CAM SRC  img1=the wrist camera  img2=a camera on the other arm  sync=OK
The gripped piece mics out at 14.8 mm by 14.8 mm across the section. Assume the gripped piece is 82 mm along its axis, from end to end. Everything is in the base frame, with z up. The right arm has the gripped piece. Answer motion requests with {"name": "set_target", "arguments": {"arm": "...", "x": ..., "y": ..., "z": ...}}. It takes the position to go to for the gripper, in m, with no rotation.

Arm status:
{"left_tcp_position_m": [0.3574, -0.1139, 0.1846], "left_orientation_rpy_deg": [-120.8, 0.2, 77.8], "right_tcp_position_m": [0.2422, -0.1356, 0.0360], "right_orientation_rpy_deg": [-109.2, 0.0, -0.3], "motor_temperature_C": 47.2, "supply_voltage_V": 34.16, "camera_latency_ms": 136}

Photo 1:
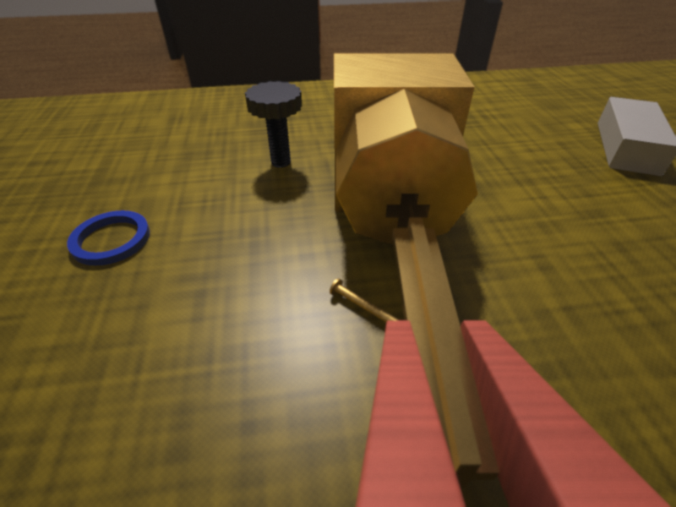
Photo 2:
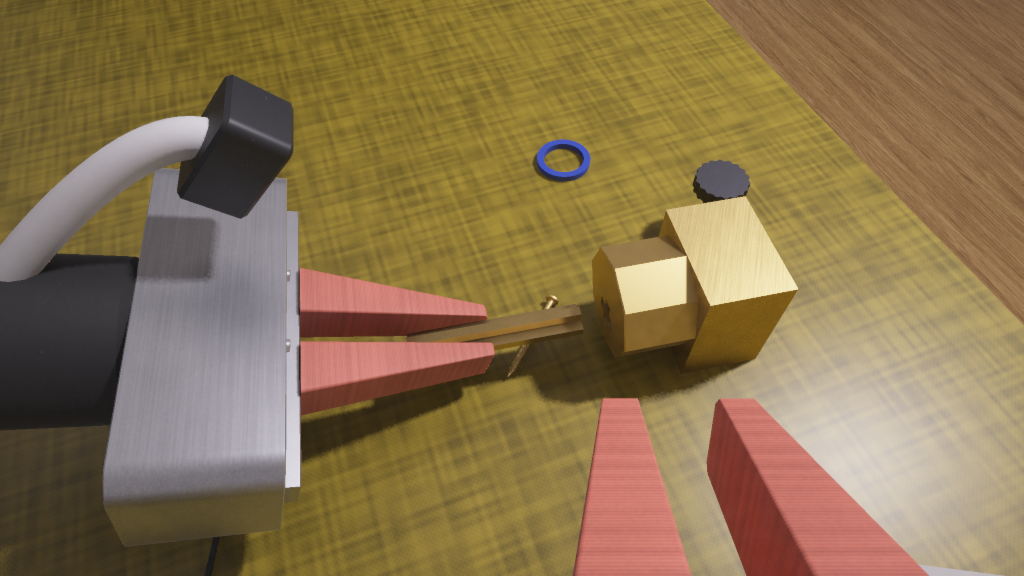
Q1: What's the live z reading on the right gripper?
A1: 0.0360 m
